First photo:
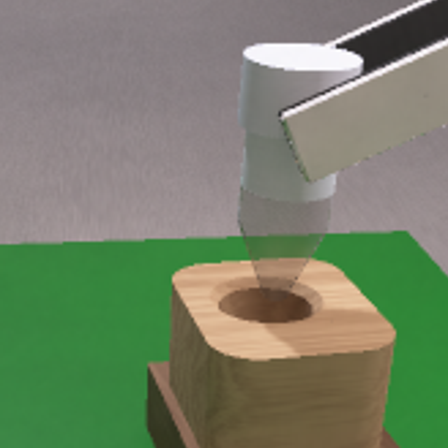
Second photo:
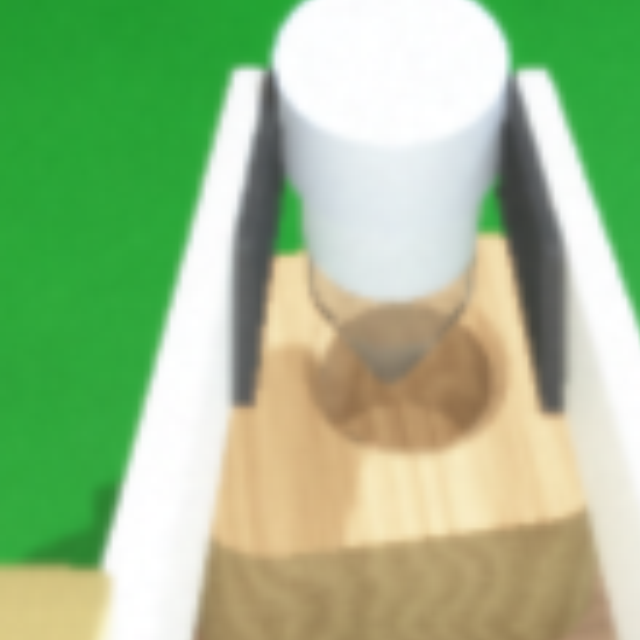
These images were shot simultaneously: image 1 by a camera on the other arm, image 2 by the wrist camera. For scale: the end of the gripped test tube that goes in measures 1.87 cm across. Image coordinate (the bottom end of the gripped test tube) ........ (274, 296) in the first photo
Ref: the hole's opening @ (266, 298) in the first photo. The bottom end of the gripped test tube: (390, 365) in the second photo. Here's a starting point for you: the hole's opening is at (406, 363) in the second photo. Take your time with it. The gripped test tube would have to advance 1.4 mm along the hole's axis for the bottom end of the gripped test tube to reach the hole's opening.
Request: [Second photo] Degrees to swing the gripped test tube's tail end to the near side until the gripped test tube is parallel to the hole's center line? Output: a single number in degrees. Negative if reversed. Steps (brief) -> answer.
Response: If it were straight, the gripped test tube would be seen about 36° from end-on
It's seen about 34° from end-on
Its tail end leans 36 - 34 = 2° to the near side, so its tip points to the far side
Answer: -2
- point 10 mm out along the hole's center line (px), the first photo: (269, 255)
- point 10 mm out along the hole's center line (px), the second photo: (407, 307)
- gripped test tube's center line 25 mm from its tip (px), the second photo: (390, 224)
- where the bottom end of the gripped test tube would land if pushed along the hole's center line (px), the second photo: (390, 372)
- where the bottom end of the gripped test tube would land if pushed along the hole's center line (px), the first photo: (273, 302)
